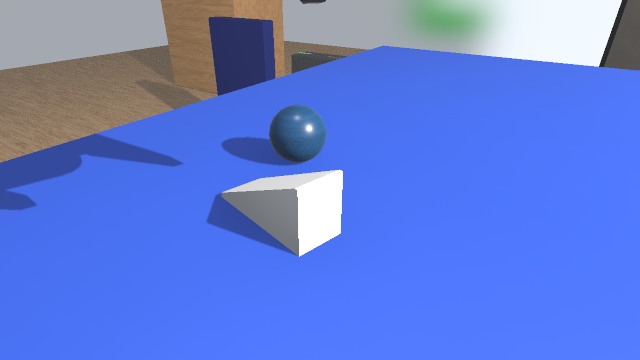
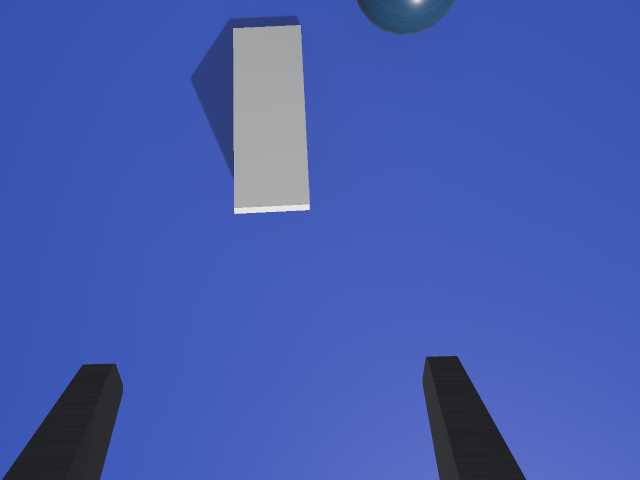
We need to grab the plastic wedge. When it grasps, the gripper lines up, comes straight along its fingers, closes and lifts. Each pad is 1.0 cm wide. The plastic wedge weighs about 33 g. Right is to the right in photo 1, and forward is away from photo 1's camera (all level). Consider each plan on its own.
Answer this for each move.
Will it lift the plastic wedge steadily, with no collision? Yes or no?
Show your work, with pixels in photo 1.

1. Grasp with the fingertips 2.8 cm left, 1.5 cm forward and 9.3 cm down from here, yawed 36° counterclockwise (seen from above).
Open fingertips: [287, 279] and [328, 187]
Their height above the table: 1.6 cm
Way in: clear.
The fingers overlap it by 2.2 cm from their tips.
They only catch its edge, so the first finger pushes it aside.
Answer: No

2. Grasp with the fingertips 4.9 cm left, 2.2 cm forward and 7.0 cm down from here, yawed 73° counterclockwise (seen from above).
Open fingertips: [243, 142] and [291, 212]
Their height above the table: 3.9 cm
Way in: clear.
Between the pads: nothing. They close 0.5 cm to the side of it.
Answer: No

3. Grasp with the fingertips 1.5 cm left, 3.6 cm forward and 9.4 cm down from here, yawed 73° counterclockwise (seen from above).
Open fingertips: [311, 173] and [375, 243]
Their height above the table: 1.4 cm
Way in: clear.
The fingers overlap it by 0.5 cm from their tips.
They meet a corner or a slope.
That's too steep for friction to hold.
Answer: No

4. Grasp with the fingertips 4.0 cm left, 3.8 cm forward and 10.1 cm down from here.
Open fingertips: [226, 238] and [338, 190]
Their height above the table: 0.7 cm
Way in: clear.
The fingers overlap it by 3.5 cm from their tips.
Width at the pads: 2.6 cm
Once gripped, the pads press on it head-on.
Weight: about 33 g
Center of mass: [287, 202]
The pads can hold that.
Answer: Yes

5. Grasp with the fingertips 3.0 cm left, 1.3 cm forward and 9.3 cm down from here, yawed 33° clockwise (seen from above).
Open fingertips: [224, 232] and [382, 221]
Their height above the table: 1.6 cm
Way in: clear.
The fingers overlap it by 0.9 cm from their tips.
They meet a corner or a slope.
That's too steep for friction to hold.
Answer: No
